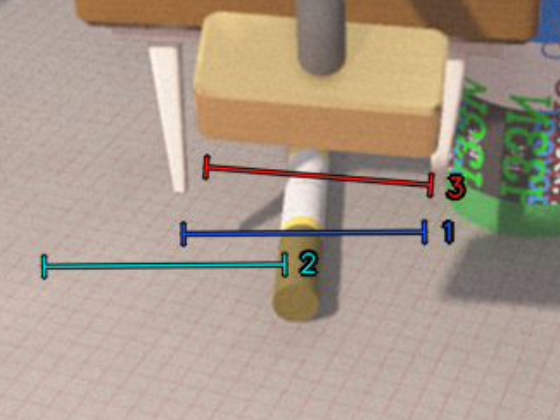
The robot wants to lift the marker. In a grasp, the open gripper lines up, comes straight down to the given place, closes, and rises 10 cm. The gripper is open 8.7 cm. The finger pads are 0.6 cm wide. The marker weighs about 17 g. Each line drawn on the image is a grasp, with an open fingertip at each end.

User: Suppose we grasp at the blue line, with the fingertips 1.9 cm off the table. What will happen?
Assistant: The fingers miss it, and close on air.
